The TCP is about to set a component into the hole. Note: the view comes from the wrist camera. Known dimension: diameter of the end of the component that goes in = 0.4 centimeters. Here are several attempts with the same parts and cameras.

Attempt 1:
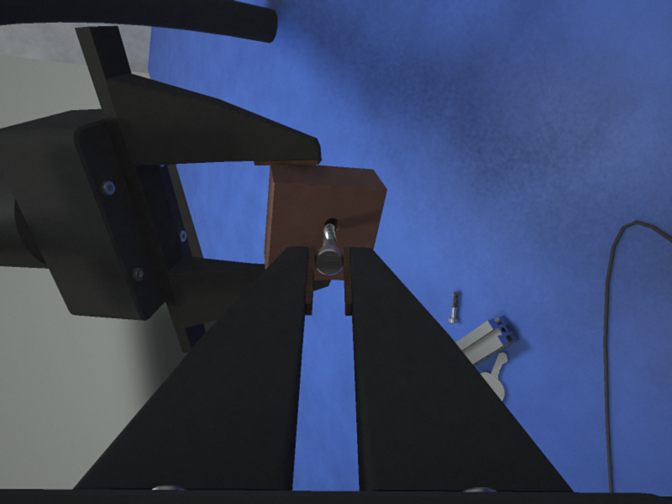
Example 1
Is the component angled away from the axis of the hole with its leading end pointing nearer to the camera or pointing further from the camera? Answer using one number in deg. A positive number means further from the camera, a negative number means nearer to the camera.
13

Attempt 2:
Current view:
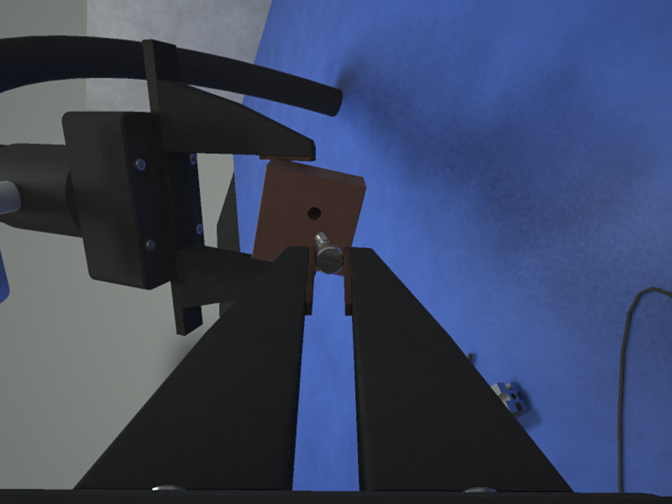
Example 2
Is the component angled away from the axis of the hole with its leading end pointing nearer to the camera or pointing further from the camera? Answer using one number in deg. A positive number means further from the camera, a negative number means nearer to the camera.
8

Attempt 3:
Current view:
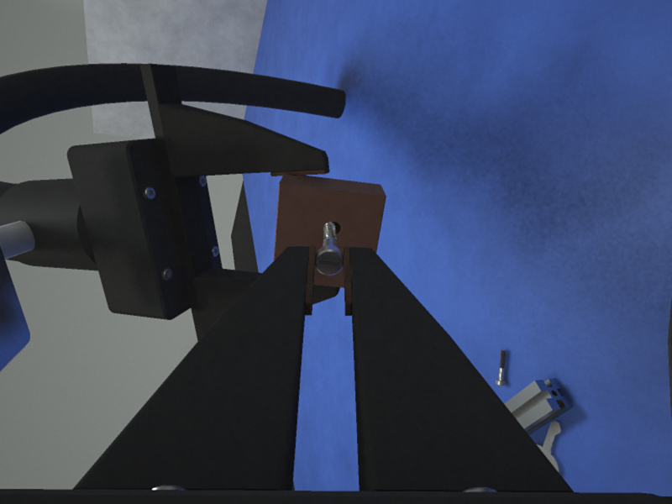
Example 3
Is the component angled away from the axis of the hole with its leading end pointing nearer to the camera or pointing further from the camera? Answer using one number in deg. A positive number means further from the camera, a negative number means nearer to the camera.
-2
